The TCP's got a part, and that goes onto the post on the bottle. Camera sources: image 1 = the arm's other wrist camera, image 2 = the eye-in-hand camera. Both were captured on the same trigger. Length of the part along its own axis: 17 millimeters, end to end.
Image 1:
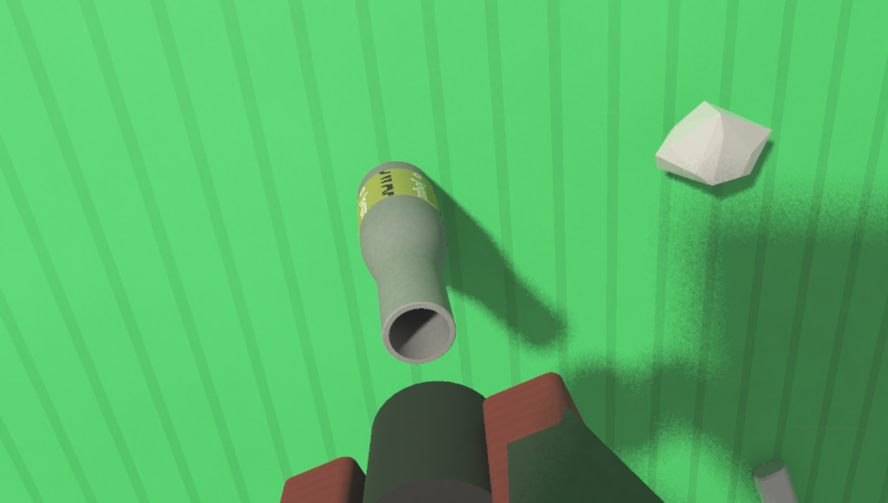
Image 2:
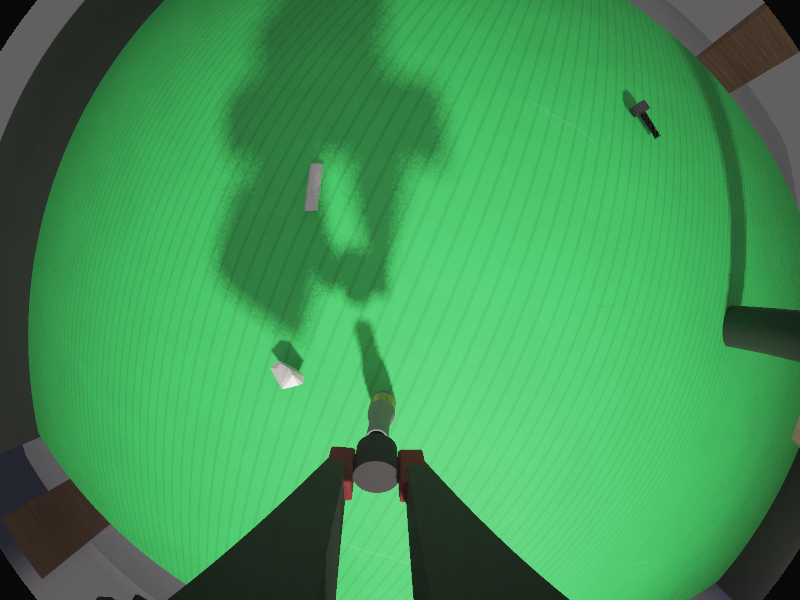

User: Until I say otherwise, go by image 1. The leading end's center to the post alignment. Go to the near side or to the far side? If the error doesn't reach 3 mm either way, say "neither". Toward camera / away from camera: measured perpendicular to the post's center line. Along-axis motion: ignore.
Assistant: near side

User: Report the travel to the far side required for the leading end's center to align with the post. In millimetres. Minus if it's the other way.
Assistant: -4

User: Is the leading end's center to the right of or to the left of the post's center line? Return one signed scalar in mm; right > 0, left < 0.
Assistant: 0

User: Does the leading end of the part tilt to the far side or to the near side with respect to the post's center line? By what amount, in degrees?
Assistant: far side, 5°

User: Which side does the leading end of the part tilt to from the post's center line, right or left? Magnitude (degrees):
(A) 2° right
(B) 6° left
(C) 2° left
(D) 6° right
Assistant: D

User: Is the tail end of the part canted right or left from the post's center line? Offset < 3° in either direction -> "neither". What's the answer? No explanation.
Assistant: left
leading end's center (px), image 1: (437, 435)
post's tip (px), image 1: (419, 334)
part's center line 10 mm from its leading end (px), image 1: (437, 492)
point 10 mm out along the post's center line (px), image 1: (427, 379)
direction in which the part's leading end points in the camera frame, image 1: [-0.01, -0.41, 0.91]
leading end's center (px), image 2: (376, 449)
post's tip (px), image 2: (376, 438)
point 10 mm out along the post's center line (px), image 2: (374, 449)
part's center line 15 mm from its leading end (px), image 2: (376, 474)
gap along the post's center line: 16 mm
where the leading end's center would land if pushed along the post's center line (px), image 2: (379, 431)
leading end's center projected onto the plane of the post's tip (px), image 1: (423, 357)
